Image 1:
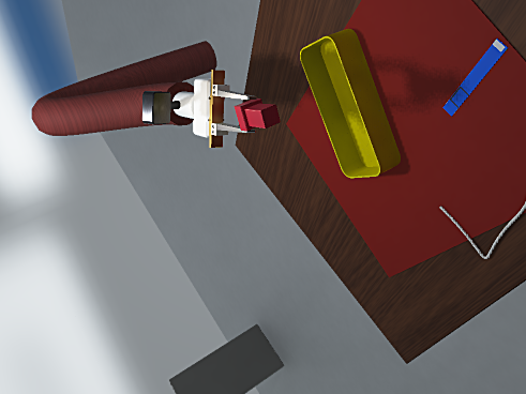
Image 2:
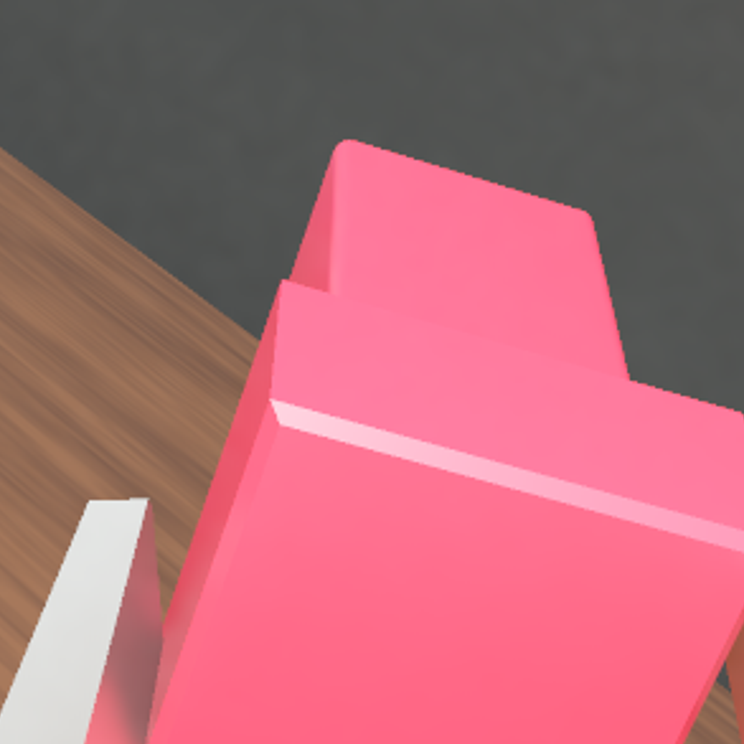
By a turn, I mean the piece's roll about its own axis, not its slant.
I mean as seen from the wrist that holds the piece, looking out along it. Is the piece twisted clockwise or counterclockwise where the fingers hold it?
clockwise
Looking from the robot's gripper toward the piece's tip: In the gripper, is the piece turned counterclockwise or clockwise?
clockwise
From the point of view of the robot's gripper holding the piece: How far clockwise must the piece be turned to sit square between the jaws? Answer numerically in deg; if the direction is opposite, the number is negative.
-19
